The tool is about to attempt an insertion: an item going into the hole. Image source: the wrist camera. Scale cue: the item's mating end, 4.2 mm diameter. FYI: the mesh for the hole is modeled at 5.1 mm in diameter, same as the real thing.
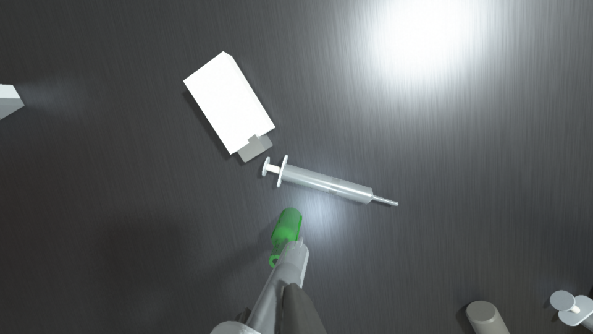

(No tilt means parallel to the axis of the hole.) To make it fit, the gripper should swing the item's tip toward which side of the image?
Left
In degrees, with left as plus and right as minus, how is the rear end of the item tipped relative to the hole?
+3°
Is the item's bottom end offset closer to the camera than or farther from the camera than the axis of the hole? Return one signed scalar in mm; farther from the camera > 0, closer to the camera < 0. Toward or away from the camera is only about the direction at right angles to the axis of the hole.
-21.4
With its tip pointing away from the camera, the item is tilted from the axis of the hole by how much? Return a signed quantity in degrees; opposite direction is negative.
9
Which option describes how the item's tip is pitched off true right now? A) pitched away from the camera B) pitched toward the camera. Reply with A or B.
A
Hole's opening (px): (276,261)
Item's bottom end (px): (300,239)
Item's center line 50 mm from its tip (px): (288,274)
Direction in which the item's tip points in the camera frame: [0.14, -0.05, 0.99]
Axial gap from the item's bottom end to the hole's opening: 0.4 mm
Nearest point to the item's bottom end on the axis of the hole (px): (276,262)
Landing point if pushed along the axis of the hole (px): (300,238)
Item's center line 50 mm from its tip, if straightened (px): (290,290)
